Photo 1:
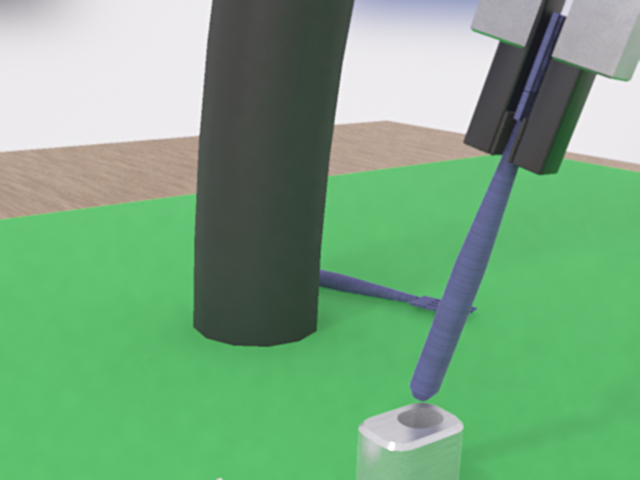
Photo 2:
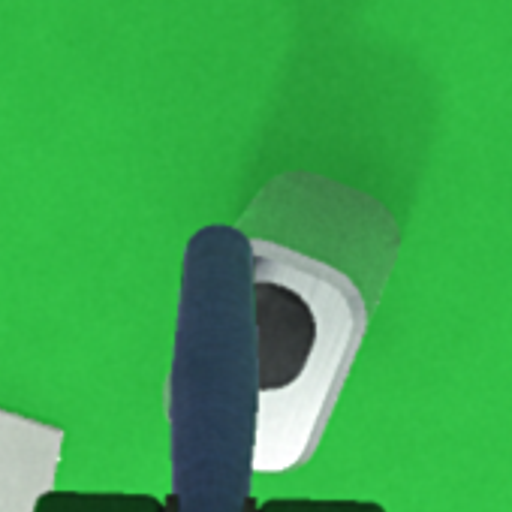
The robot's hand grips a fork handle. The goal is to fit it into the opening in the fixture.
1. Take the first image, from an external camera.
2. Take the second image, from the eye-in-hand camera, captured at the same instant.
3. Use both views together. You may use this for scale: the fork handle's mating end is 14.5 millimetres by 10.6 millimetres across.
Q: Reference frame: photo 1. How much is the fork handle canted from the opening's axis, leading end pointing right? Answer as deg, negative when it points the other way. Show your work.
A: Leading end at [421, 396]
50 mm back along its center line: [463, 285]
If it were straight, that would be at [429, 277]
The difference has a component of 34.2 px right
At about 2.61 px/mm, that's 34.2 / 2.61 = 13.1 mm
Its rear end leans asin(13.1 / 50) = 15° that way, so its leading end points left
So: -15

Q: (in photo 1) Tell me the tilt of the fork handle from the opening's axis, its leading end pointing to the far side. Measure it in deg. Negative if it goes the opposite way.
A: +1

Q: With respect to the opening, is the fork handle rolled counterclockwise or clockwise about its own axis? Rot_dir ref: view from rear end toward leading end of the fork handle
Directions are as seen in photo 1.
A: Counterclockwise

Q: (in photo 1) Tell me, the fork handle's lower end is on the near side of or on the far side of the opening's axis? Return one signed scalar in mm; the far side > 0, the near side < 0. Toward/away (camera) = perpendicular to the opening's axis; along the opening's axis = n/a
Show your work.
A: Photo 1: leading end at [421, 396], opening at [420, 418]
Photo 2: leading end at [218, 263], opening at [264, 337]
Let g be the gap along the axis, d the offset away from photo 1's camera, and s the offset to the right in photo 1
s ≈ -0.4 mm
In photo 1 it looks 8.7 mm out along the axis: 0.9 g + 0.45 d = 8.7
In photo 2 it looks -11.8 mm across the axis (right is positive): -0.8 d + 0.6 s = -11.8
Solving: g = 2.4 mm, d = 14.4 mm
So: +14.4

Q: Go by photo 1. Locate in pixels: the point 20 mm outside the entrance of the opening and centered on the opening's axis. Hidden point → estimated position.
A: [423, 370]

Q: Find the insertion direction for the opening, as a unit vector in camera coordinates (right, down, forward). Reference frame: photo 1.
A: [-0.04, 0.96, 0.26]

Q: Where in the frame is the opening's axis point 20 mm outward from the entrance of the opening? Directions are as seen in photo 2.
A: [233, 391]

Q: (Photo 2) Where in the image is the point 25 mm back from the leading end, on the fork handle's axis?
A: [216, 313]

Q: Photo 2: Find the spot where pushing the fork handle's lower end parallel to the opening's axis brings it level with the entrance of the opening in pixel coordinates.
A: [222, 257]

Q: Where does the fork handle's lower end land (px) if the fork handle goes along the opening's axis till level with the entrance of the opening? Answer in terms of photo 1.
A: [420, 401]
